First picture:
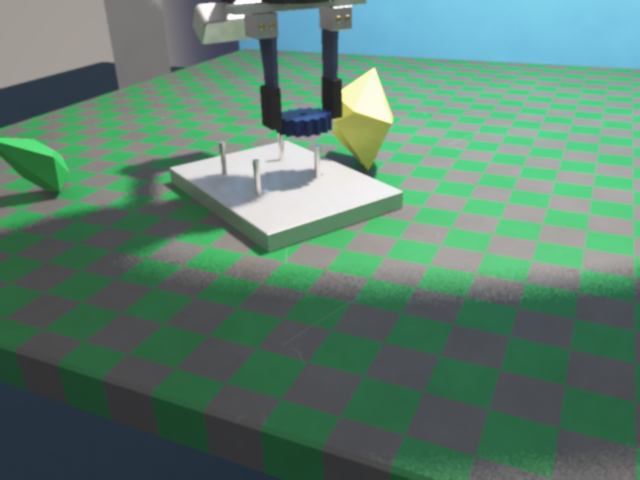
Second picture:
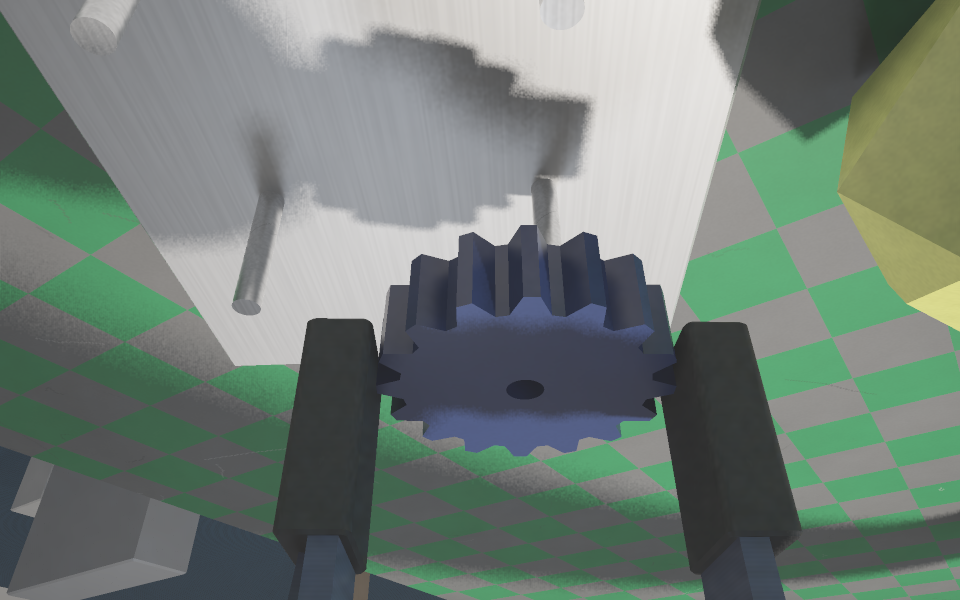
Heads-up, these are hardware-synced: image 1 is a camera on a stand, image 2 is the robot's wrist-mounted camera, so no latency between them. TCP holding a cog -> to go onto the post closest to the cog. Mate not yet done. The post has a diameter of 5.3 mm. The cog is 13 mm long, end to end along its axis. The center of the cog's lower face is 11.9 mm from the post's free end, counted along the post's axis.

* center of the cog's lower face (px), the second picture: x=522, y=322
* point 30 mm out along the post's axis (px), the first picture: x=315, y=108
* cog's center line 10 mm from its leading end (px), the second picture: x=524, y=375
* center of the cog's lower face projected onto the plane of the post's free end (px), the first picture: x=304, y=143
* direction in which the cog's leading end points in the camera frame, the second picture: [0.01, -0.79, 0.62]
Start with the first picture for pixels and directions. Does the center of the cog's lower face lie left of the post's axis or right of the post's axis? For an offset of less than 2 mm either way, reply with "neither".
left
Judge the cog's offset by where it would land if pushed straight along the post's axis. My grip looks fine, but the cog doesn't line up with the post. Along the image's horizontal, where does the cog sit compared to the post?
To the left of it.
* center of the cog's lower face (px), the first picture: x=304, y=129
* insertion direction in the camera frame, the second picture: [0.00, -0.81, 0.59]
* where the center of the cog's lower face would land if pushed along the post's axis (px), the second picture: x=520, y=265
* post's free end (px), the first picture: x=317, y=145
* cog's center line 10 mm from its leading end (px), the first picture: x=303, y=117
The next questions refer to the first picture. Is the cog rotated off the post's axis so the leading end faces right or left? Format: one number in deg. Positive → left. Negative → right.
-1.5
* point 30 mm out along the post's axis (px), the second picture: x=563, y=449
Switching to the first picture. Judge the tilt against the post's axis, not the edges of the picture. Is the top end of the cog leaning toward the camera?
No
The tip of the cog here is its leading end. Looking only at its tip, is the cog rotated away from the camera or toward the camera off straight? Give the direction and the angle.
Toward the camera, 1.5°
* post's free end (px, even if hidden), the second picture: x=552, y=296
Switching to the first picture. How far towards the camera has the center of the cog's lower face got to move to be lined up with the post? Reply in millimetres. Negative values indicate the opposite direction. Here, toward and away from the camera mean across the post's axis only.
4.4
